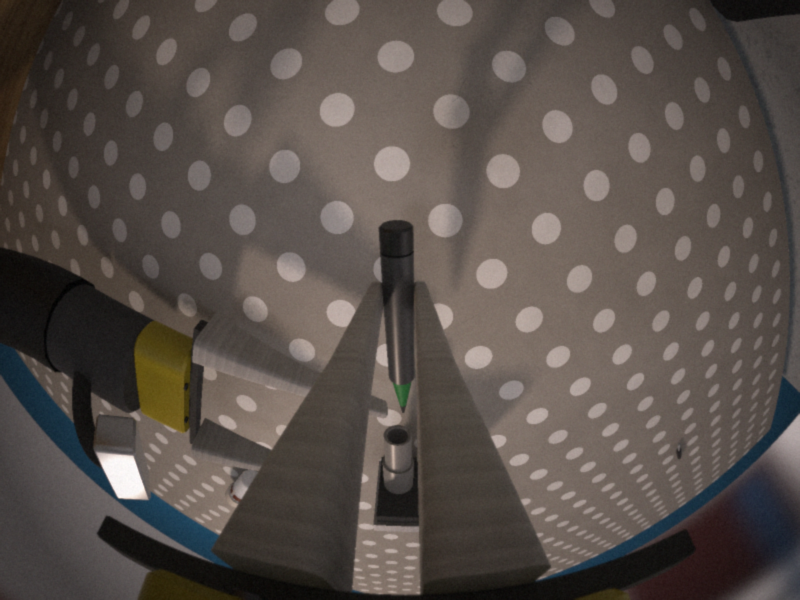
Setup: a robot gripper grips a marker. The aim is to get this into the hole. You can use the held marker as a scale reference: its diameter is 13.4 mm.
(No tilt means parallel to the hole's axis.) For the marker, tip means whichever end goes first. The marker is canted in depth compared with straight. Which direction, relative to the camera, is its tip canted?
Away from the camera
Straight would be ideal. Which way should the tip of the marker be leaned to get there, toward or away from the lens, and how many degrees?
Toward the lens, 7°
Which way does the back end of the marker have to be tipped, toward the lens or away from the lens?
Away from the lens
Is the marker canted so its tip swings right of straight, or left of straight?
Right
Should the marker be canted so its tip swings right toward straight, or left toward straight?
Left
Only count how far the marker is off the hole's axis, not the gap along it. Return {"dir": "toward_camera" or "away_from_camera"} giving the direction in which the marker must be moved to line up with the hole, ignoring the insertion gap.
{"dir": "away_from_camera"}
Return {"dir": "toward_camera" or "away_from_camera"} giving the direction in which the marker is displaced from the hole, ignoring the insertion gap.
{"dir": "toward_camera"}
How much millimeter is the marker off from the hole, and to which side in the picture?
3.7 mm to the right
